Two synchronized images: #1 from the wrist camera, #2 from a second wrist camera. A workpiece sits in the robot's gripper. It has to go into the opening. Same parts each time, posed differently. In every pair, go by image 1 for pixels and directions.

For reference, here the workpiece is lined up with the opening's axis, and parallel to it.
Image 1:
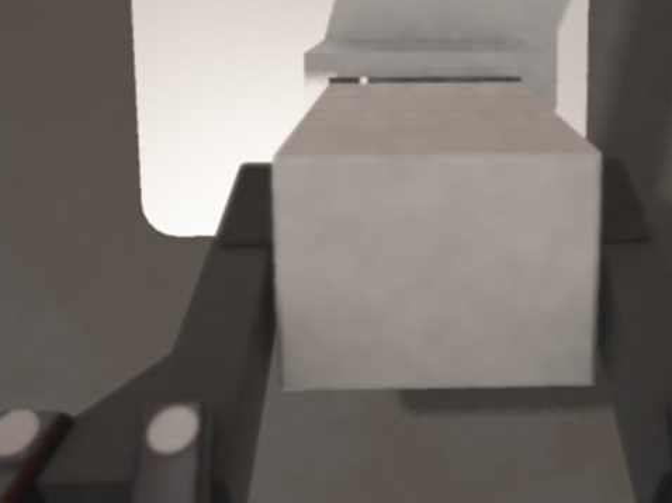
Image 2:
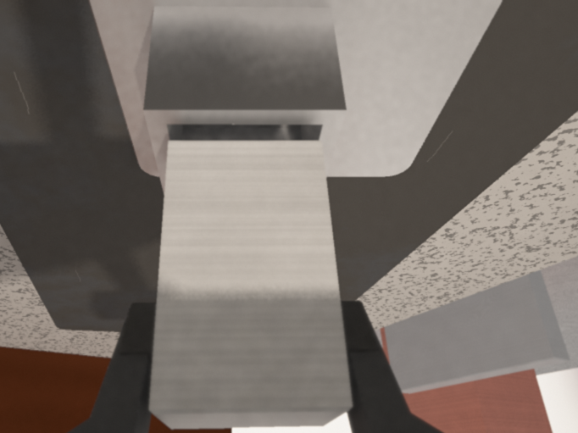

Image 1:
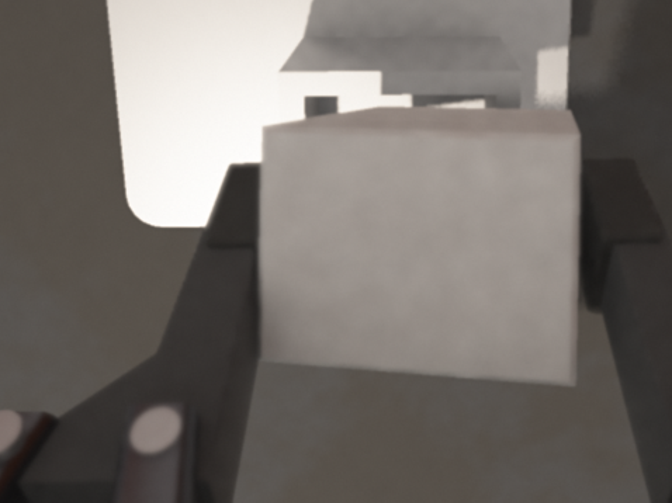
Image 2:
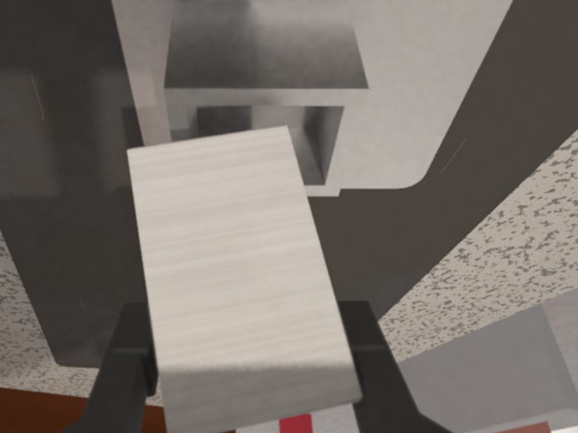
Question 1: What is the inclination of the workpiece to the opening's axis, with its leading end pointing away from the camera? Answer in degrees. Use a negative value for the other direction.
+15
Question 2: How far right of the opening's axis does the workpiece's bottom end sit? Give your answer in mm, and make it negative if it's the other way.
+14.3
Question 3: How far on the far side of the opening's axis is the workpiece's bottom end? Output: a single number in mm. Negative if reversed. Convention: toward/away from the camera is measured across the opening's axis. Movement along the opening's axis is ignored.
+2.2
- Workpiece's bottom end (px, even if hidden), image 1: (472, 179)

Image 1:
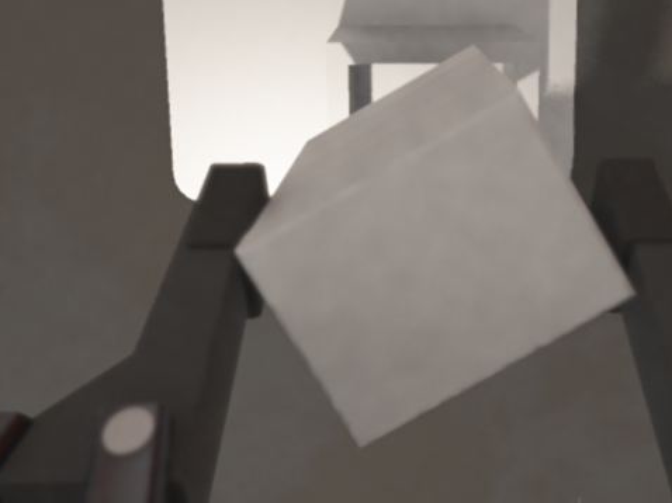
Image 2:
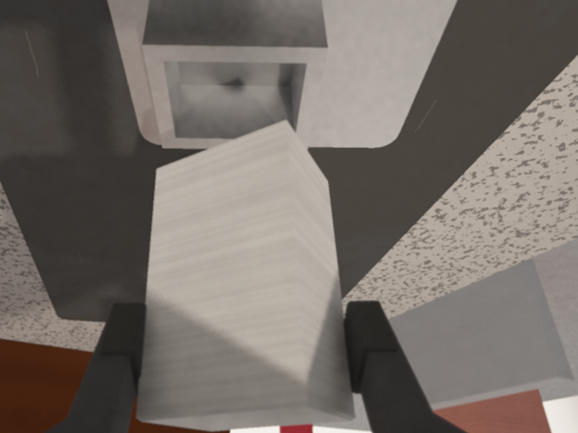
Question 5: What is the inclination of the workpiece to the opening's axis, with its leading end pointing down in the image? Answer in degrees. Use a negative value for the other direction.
+3
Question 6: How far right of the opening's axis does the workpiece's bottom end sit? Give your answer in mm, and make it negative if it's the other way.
-2.8
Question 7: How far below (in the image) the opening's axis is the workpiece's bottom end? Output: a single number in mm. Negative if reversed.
-0.8
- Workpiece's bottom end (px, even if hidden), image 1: (425, 153)

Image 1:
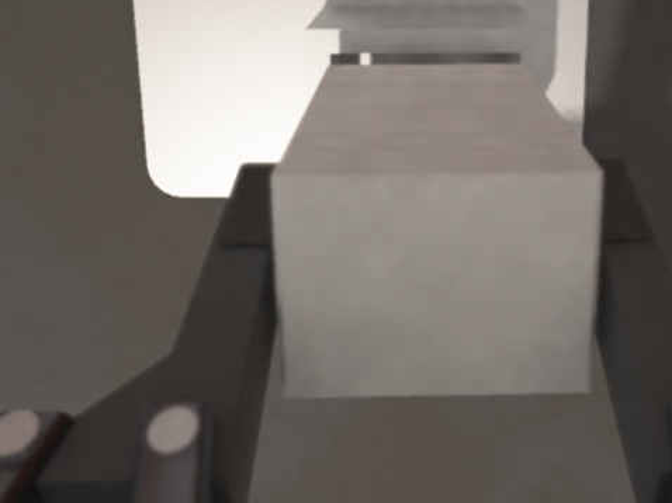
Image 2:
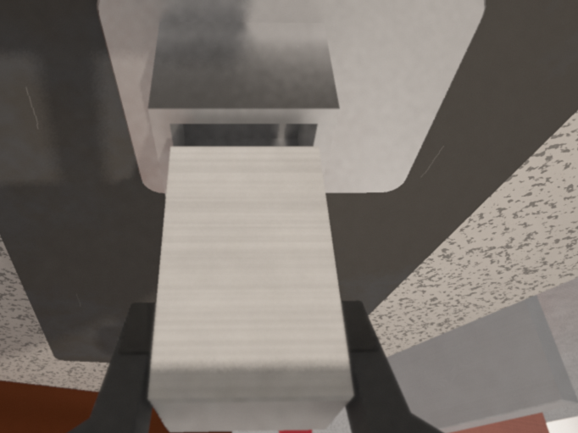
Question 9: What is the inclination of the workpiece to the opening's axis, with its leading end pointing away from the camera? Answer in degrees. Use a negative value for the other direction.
0
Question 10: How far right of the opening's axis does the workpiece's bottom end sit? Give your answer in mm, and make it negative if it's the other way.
-0.1
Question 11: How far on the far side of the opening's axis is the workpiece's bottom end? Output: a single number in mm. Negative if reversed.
+0.2
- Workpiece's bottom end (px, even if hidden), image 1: (425, 133)

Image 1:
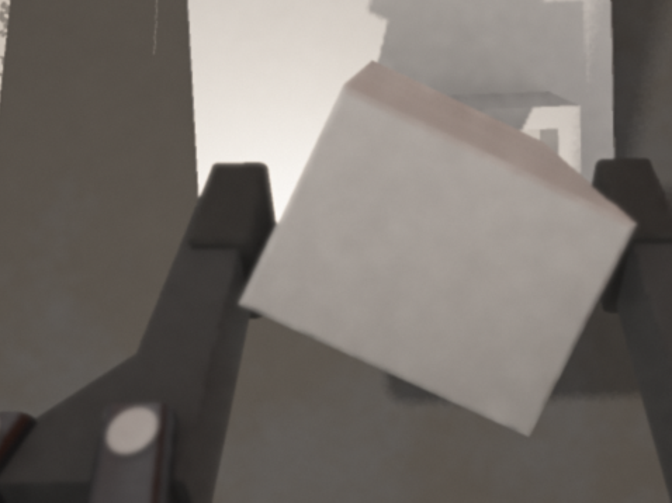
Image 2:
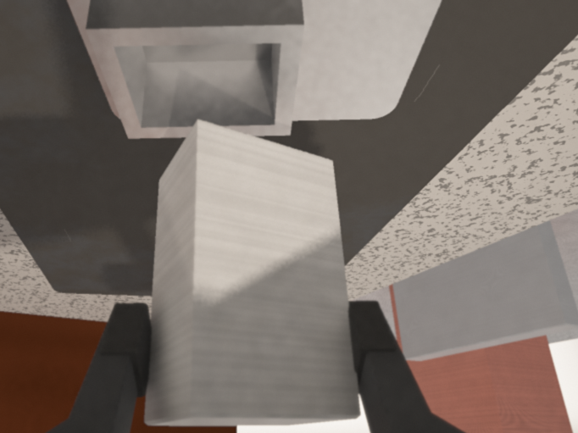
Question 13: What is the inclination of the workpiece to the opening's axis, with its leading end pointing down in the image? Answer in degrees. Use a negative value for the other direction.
0
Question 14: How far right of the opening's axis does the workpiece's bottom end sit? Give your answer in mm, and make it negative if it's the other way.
-10.7
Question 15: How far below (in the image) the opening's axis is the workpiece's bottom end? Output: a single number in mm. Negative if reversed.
-10.7
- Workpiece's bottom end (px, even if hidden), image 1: (427, 165)
